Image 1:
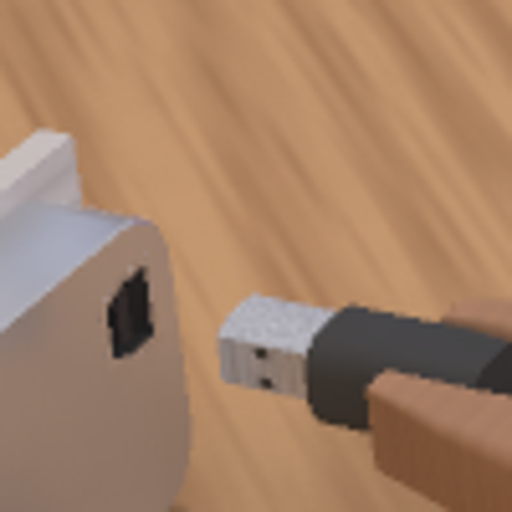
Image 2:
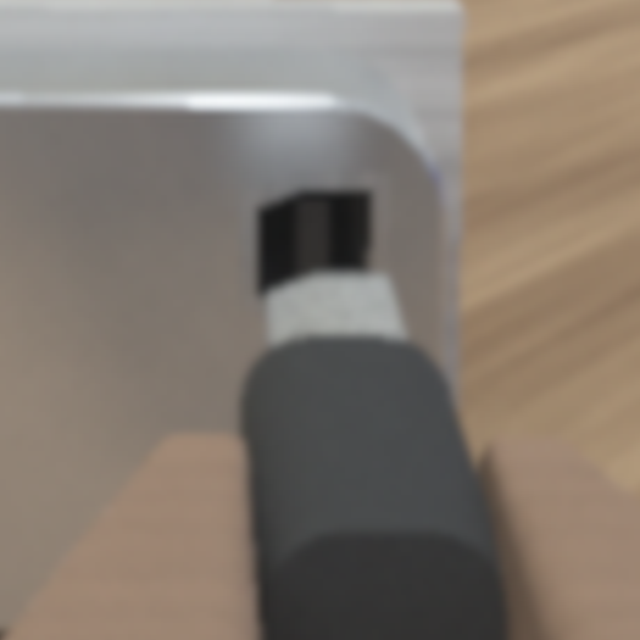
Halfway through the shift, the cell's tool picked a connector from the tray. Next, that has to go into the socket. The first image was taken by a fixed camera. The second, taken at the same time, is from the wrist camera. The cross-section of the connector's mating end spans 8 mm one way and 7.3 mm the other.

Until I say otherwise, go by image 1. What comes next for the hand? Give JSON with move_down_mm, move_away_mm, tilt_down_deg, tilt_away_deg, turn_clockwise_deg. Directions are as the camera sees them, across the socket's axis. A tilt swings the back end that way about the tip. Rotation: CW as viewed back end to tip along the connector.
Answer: {"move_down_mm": -0.3, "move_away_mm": 0.1, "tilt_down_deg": 0, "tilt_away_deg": 0, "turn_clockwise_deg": 0}
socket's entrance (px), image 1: (129, 317)
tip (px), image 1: (235, 342)
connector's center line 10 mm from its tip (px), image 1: (316, 359)
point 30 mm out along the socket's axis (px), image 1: (369, 367)
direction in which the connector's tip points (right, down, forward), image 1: [-0.84, -0.23, 0.48]
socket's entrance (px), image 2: (313, 251)
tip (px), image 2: (326, 338)
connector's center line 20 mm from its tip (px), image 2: (358, 507)
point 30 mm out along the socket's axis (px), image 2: (355, 466)
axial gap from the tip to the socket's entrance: 14 mm
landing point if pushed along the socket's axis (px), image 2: (310, 254)
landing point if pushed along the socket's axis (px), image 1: (128, 319)
